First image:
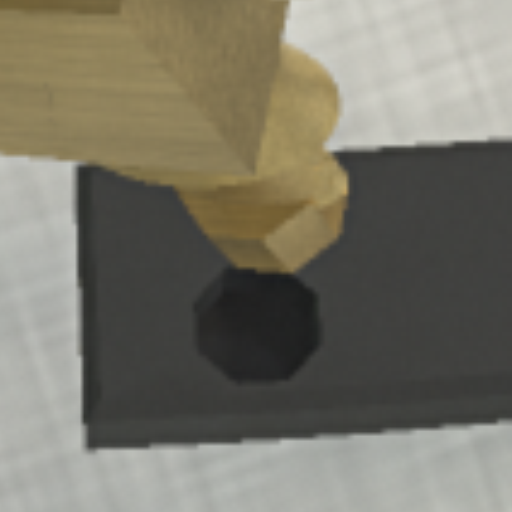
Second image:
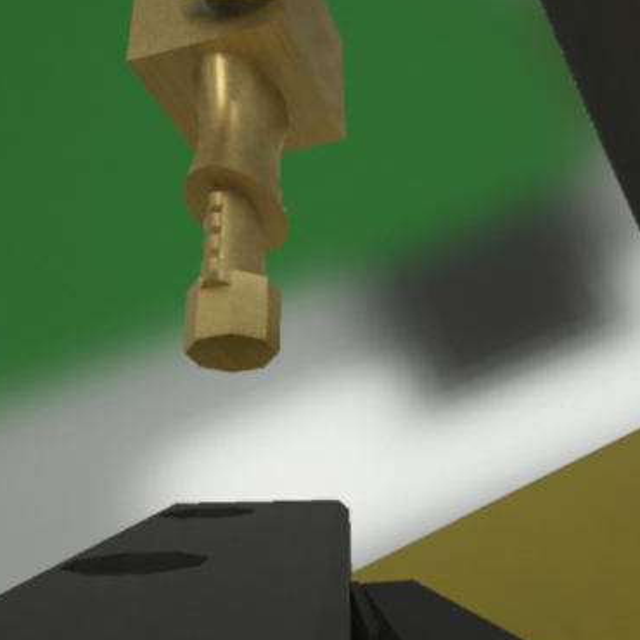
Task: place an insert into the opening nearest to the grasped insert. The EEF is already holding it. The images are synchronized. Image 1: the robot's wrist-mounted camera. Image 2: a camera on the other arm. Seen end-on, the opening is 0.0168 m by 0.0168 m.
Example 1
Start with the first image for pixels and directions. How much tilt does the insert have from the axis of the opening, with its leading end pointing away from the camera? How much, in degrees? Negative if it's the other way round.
7
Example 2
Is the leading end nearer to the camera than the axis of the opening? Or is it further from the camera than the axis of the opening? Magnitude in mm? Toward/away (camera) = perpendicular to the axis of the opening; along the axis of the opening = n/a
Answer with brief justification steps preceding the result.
The first image: leading end at [280, 207], opening at [257, 322]
The second image: leading end at [231, 353], opening at [207, 512]
Let g be the gap along the axis, d the offset away from the first image's camera, and s the offset to the right in the first image
s ≈ -0.4 mm
In the first image it looks 14.1 mm out along the axis: 0.35 g + 0.94 d = 14.1
In the second image it looks 28.0 mm out along the axis: 1.0 g - 0.04 d - 0.09 s = 28.0
Solving: g = 28.1 mm, d = 4.5 mm
Final answer: further, 4.5 mm
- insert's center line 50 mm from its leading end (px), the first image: [132, 31]
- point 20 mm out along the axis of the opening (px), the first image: [270, 267]
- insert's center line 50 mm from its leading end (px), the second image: [240, 140]
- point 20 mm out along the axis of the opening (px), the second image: [207, 400]
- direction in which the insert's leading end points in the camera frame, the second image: [0.03, 0.85, -0.53]
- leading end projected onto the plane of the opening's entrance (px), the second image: [231, 512]
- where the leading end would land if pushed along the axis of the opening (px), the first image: [262, 291]
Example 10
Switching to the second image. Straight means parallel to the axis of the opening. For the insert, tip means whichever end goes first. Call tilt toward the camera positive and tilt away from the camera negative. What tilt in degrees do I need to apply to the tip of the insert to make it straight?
-22°
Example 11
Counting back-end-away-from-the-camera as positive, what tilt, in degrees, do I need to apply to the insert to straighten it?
-22 degrees
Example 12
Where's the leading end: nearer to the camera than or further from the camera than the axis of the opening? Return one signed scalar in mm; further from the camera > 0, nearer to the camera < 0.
-1.5
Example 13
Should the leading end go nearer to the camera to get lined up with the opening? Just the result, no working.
no
